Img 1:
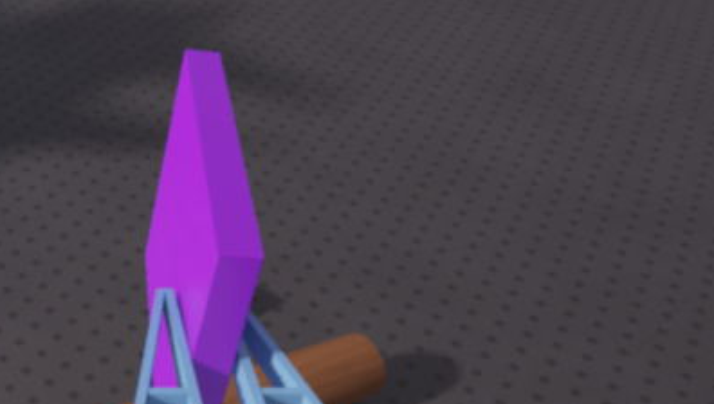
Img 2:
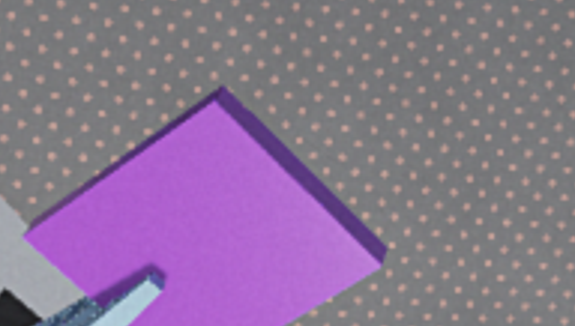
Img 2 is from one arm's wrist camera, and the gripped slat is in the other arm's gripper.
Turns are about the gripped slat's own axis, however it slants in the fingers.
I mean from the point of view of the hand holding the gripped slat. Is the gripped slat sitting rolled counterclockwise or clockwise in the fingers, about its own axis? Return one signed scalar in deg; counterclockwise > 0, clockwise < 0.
-4.6
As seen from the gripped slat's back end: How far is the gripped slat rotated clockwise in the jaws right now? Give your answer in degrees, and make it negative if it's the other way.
+4.6
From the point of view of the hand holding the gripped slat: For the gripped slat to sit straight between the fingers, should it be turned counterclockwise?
yes
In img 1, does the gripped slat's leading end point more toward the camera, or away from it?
away
